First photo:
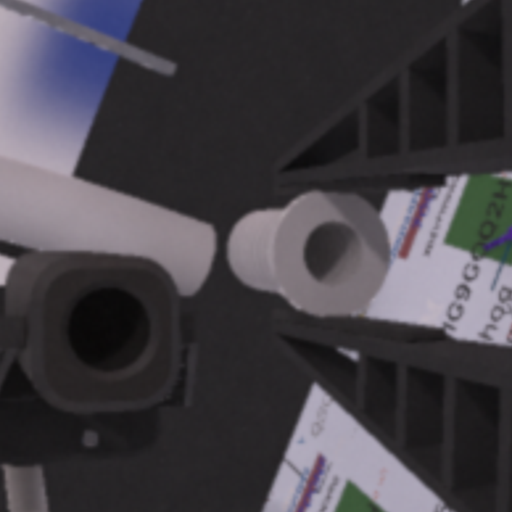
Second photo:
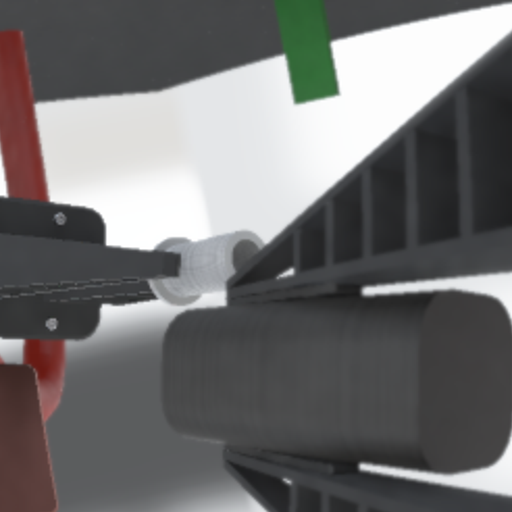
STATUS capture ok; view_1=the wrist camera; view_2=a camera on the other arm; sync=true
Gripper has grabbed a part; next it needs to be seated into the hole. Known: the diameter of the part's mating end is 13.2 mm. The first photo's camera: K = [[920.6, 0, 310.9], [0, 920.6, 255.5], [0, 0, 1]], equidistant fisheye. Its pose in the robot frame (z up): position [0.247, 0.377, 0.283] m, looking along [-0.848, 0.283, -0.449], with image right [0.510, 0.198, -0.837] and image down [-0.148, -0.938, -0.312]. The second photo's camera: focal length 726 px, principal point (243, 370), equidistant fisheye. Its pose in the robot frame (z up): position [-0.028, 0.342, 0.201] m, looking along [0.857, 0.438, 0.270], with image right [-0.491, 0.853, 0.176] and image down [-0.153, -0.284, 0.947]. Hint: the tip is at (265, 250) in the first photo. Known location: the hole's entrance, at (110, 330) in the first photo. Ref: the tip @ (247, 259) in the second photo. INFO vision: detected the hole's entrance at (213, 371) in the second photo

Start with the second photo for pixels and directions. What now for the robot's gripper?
Shift the part 23 mm down in the image and 16 mm towards the camera. Then guide it straight in.
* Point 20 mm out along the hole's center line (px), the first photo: (136, 344)
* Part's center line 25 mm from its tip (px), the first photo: (324, 252)
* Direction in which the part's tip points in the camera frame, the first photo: [-0.38, -0.02, 0.92]
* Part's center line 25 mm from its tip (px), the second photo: (183, 270)
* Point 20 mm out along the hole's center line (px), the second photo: (160, 369)
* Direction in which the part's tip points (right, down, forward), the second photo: [0.64, 0.01, -0.77]
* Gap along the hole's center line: 6 mm
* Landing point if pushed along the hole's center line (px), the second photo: (264, 256)
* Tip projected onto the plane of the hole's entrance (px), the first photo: (253, 249)

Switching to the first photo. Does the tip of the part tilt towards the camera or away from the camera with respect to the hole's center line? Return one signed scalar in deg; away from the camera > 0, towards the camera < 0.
0

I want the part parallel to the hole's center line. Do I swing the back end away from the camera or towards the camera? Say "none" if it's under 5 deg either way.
none
